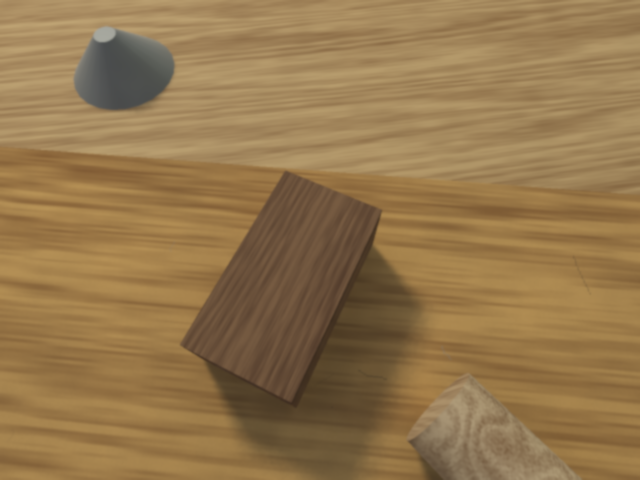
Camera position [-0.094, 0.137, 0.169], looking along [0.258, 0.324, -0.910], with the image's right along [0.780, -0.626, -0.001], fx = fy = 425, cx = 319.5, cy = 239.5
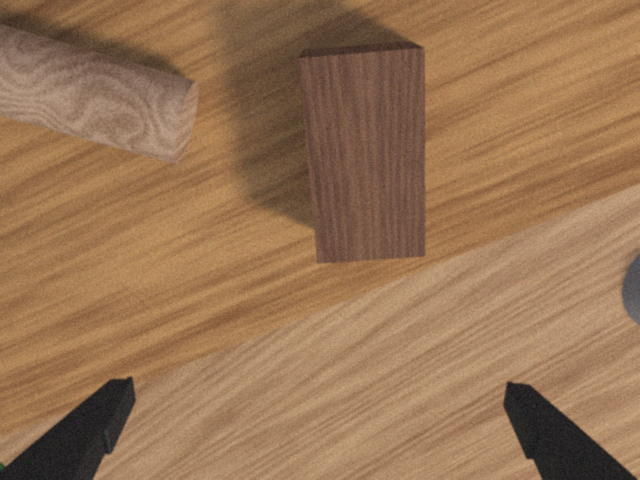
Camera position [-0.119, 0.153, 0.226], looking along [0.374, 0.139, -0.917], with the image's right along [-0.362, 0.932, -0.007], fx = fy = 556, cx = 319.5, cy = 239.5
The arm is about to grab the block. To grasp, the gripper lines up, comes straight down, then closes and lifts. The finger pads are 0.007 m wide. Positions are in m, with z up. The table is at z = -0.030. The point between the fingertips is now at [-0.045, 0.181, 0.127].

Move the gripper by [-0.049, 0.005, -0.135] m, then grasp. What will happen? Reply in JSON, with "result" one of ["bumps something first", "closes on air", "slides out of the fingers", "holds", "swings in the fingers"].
{"result": "holds"}
